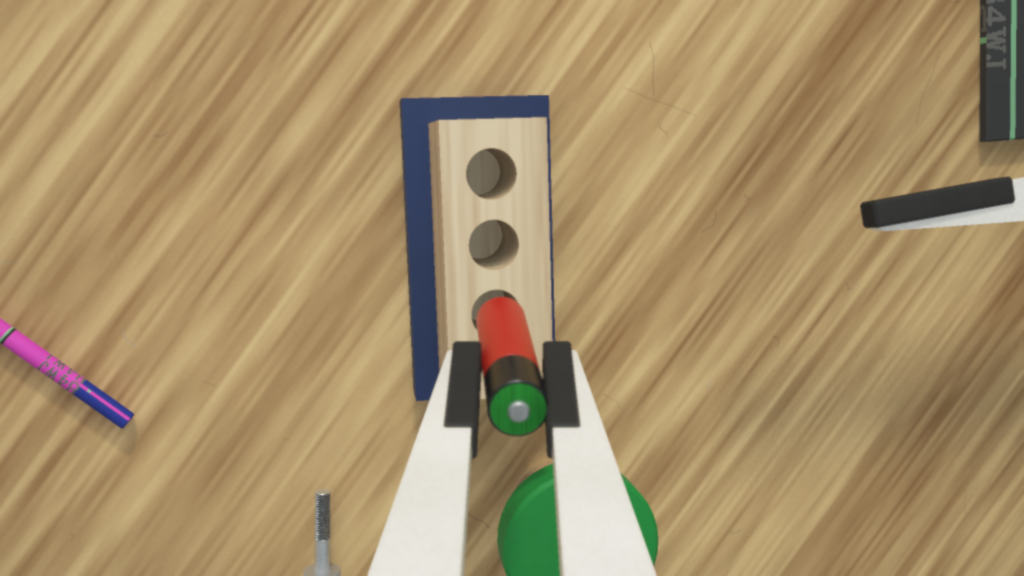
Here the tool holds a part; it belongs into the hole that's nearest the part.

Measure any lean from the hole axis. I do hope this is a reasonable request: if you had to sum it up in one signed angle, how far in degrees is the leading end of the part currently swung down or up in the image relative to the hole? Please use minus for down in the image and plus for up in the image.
+10°
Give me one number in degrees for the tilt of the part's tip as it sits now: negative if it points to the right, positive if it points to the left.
-5°
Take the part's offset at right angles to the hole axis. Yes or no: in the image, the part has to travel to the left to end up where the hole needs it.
No
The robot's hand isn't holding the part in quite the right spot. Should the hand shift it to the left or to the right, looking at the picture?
It should shift it to the right.
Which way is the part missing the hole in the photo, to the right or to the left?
It's missing it to the left.
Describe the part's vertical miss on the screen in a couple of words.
Too far up
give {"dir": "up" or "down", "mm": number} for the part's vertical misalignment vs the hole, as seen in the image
{"dir": "up", "mm": 1.0}
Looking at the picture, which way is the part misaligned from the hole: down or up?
Up
